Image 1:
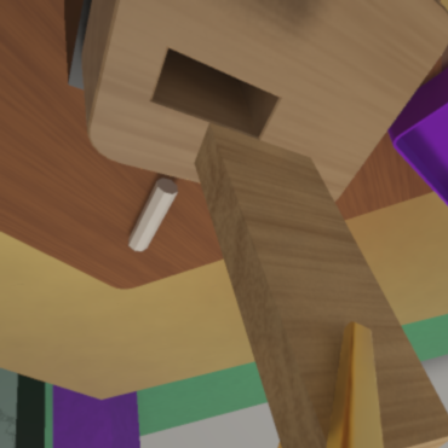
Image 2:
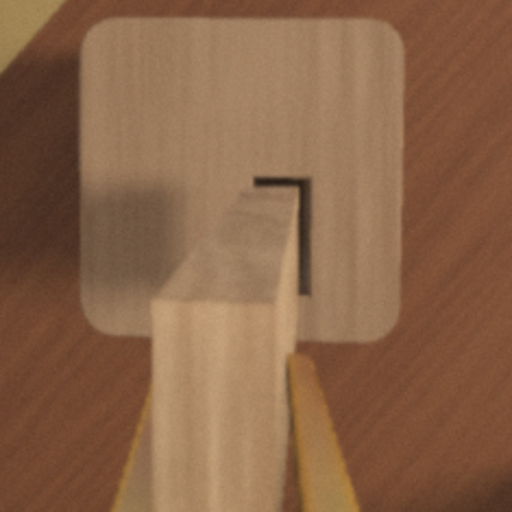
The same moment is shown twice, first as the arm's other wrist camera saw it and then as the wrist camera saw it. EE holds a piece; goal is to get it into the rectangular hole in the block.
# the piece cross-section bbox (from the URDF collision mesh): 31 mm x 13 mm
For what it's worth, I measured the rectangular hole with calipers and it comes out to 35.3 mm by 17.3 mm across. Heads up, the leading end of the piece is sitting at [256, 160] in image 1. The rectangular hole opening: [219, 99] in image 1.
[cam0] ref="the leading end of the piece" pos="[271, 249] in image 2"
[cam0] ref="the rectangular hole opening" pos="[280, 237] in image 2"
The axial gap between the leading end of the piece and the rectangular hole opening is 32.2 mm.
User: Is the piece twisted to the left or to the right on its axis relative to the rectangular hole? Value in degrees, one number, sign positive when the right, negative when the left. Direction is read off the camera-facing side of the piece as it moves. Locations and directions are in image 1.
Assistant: -0.5
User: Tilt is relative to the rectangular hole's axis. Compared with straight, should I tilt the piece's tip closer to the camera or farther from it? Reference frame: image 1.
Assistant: Closer to the camera.
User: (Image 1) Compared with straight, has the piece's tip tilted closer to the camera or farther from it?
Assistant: Farther from the camera.
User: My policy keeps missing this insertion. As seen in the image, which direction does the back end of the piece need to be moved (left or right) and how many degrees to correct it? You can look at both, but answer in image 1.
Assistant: Left, 2.1 degrees
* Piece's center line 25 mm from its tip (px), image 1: [280, 216]
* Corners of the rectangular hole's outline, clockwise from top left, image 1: [168, 48], [280, 98], [259, 138], [152, 100]
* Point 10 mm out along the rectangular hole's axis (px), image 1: [225, 117]
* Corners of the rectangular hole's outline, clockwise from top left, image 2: [252, 177], [310, 178], [309, 296], [251, 295]
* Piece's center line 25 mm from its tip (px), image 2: [263, 276]
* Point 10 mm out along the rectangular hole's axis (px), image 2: [281, 244]
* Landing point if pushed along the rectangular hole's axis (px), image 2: [271, 225]
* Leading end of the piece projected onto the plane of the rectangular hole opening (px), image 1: [233, 96]
